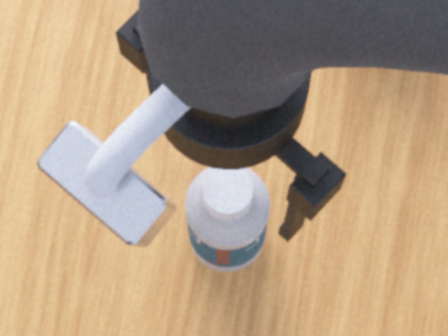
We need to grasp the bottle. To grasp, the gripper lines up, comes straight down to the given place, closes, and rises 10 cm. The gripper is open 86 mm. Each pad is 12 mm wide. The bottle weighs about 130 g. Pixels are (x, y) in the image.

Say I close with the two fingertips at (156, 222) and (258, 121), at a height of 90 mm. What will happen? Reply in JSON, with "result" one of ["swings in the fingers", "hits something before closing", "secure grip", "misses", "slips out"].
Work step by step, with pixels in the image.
Way in: clear.
The fingers overlap it by 5 mm from their tips.
They meet a corner or a slope.
That's too steep for friction to hold.
Answer: {"result": "slips out"}
